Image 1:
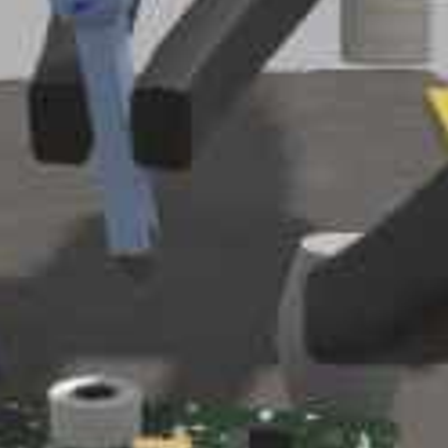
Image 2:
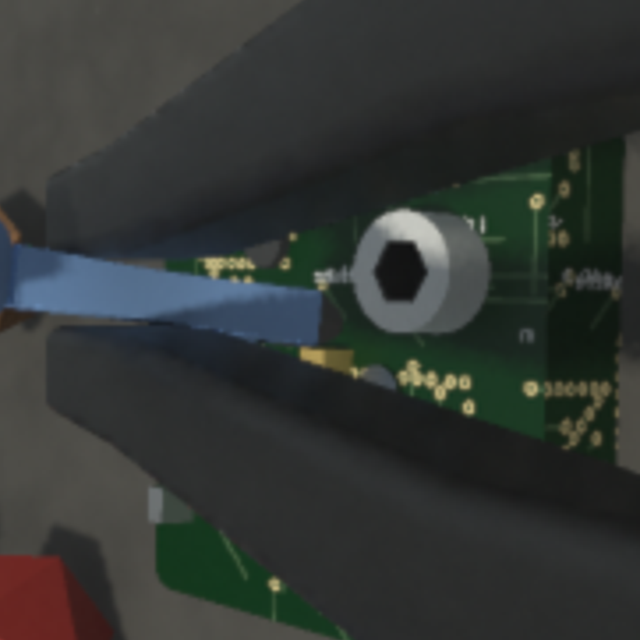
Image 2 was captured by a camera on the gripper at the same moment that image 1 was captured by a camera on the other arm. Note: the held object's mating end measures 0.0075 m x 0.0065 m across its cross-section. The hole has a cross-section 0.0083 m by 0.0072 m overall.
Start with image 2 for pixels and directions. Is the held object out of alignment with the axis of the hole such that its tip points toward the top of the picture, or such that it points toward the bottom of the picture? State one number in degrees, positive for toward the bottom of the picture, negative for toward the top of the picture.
6
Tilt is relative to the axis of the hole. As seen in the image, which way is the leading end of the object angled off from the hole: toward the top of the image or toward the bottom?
bottom
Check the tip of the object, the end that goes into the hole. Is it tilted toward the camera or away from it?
Toward the camera
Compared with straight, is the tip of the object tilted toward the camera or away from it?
The tip is tilted 7° toward the camera.
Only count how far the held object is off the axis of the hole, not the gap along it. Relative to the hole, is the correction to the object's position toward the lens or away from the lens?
Away from the lens
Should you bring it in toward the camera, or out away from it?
Out away from it
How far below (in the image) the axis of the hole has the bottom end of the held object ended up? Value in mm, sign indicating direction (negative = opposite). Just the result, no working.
6.6
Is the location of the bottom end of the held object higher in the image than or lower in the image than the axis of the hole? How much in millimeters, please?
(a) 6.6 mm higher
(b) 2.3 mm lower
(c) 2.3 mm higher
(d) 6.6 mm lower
d
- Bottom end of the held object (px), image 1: [140, 277]
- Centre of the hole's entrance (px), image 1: [95, 392]
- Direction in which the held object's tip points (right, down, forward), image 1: [0.13, 0.87, 0.47]
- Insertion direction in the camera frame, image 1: [0.01, 0.92, 0.38]
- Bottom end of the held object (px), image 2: [334, 323]
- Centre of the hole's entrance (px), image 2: [399, 271]
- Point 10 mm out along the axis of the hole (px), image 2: [343, 269]
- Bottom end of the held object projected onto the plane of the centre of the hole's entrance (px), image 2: [442, 325]
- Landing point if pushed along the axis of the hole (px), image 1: [142, 380]
